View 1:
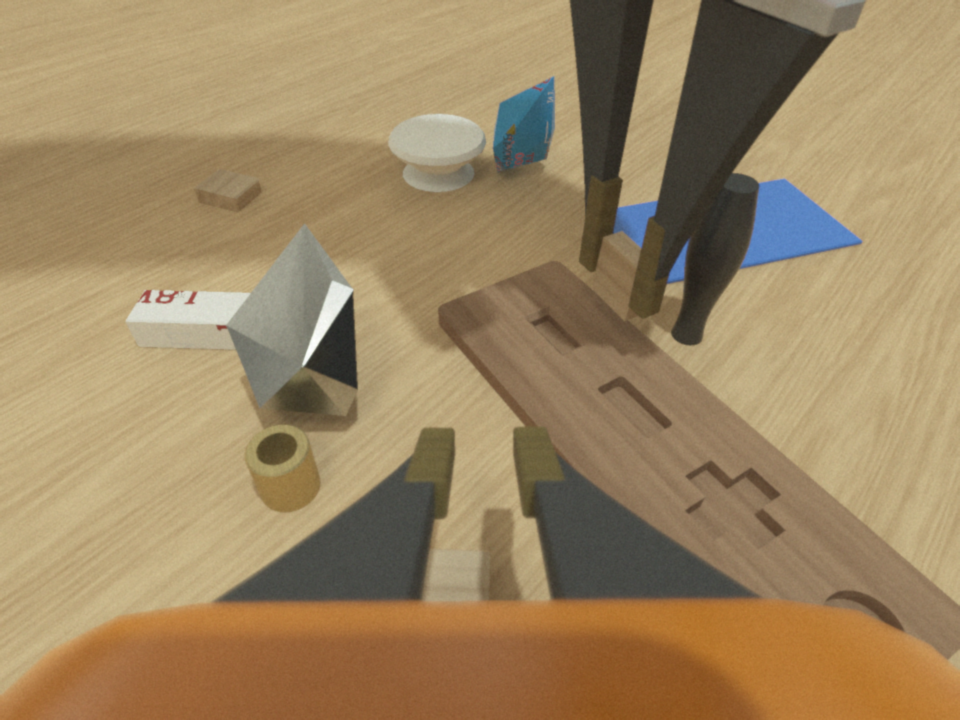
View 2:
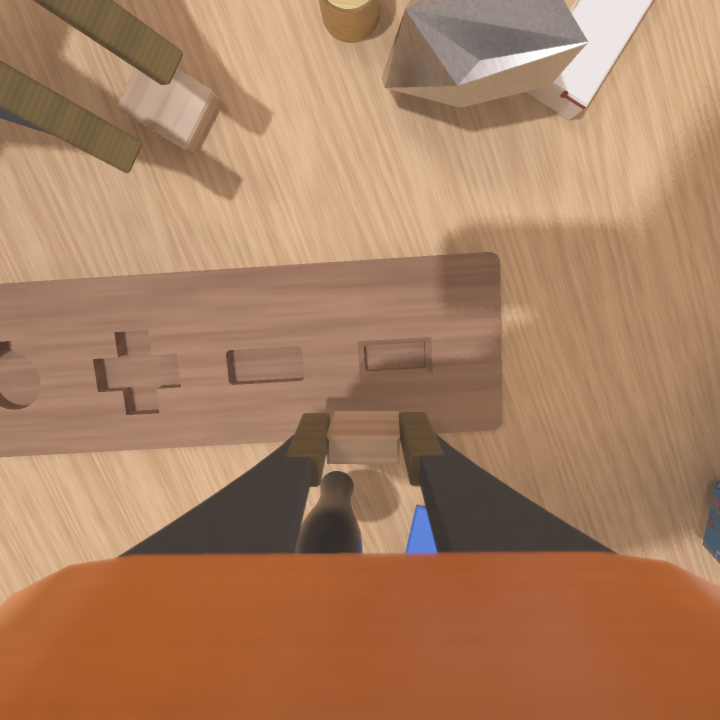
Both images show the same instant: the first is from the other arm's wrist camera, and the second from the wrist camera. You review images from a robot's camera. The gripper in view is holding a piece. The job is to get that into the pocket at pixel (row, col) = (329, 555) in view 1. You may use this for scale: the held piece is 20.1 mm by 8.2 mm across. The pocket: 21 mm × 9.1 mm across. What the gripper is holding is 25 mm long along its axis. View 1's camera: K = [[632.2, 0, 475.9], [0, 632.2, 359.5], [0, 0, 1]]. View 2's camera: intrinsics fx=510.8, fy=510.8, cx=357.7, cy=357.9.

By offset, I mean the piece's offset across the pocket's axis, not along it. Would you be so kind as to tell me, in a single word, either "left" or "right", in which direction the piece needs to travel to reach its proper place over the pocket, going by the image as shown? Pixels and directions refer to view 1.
left
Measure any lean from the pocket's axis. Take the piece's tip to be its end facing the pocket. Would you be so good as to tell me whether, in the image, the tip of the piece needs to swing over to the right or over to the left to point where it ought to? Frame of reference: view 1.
It needs to swing 2° over to the right.
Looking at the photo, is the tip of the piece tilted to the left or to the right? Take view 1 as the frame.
To the left.
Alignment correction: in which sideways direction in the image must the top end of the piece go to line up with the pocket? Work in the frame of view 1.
Left
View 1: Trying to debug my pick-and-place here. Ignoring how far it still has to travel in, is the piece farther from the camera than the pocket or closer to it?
Farther
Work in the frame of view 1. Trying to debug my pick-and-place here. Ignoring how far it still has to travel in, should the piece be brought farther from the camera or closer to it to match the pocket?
Closer
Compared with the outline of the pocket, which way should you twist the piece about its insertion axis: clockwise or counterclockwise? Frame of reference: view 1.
Twist it counterclockwise.
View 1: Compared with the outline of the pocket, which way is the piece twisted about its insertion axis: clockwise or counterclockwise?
It's twisted clockwise.
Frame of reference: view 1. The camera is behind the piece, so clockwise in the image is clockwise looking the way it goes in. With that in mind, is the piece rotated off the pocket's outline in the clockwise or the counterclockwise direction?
It's rotated off in the clockwise direction.
